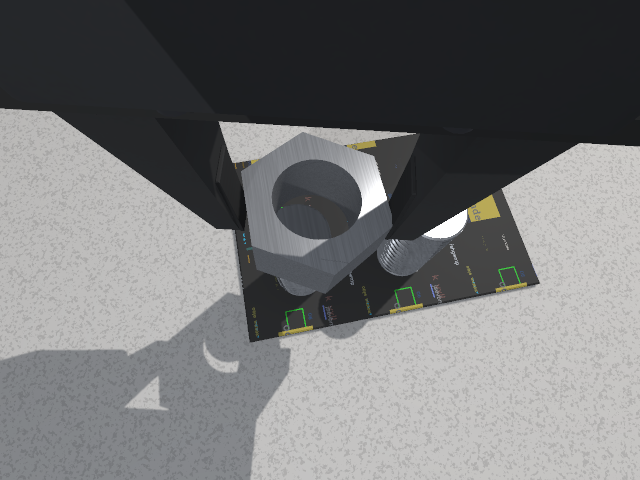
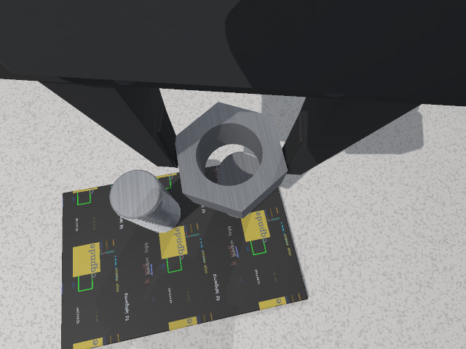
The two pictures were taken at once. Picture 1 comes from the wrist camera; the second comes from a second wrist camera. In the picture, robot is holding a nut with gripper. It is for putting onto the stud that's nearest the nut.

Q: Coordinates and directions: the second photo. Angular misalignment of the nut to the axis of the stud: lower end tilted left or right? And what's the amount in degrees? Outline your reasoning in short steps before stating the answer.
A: Lower end at [232, 169]
20 mm back along its center line: [229, 153]
If it were straight, that would be at [233, 151]
The difference has a component of 4.0 px left
At about 2.69 px/mm, that's 4.0 / 2.69 = 1.5 mm
Its upper end leans asin(1.5 / 20) = 4° that way, so its lower end points right
Answer: 4° right

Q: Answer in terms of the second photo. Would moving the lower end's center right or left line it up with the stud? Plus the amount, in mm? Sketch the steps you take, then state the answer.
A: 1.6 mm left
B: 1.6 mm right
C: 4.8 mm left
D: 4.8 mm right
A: Lower end at [232, 169], stud at [242, 173]
Gap along the axis ≈ 5.3 mm
Pushed straight on, it lands at [232, 173]
Its miss has a component of 10.3 px left
Scale that way ≈ 2.15 px/mm
Offset = 10.3 / 2.15 = 4.8 mm
Answer: D

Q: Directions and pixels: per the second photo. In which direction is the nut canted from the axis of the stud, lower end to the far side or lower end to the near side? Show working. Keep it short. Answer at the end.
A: Lower end at [232, 169]
20 mm back along its center line: [229, 153]
If it were straight, that would be at [233, 151]
The difference has a component of 3.0 px to the near side
At about 2.47 px/mm, that's 3.0 / 2.47 = 1.2 mm
Its upper end leans asin(1.2 / 20) = 3° that way, so its lower end points to the far side
Answer: Far side
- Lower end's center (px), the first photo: [311, 228]
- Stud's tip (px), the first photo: [297, 234]
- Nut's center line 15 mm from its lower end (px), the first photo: [315, 206]
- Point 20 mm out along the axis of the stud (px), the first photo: [294, 210]
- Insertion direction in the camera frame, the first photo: [-0.02, 0.32, 0.95]
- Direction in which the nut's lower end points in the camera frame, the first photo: [-0.10, 0.37, 0.92]
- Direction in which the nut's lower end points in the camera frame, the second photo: [0.06, 0.27, 0.96]
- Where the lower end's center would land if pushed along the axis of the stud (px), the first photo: [311, 233]

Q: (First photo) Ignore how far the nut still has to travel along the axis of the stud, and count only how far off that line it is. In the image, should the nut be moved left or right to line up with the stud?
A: Left

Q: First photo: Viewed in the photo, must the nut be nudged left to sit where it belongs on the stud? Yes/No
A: Yes
